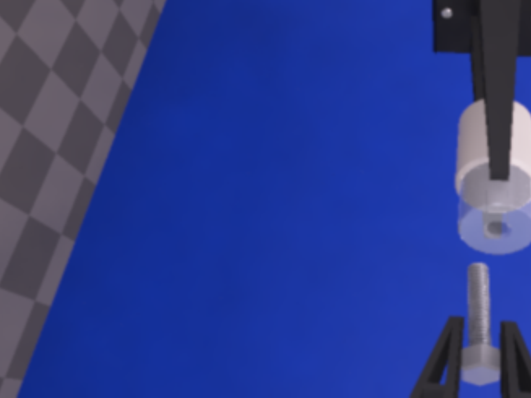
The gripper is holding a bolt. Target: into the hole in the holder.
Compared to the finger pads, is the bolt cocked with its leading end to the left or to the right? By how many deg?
Left, 4.7°

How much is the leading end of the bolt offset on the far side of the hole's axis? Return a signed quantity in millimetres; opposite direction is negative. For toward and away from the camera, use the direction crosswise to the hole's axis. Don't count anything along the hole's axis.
-9.3

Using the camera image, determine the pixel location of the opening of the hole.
[497, 230]

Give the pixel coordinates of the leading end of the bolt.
[477, 268]

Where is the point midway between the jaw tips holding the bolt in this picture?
[481, 330]

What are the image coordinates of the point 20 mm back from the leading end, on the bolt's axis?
[480, 359]

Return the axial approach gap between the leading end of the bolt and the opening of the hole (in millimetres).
17.1 mm

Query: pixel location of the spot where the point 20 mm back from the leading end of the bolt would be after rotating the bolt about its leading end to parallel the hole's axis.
[476, 359]

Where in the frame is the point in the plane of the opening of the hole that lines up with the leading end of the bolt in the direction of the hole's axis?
[478, 208]
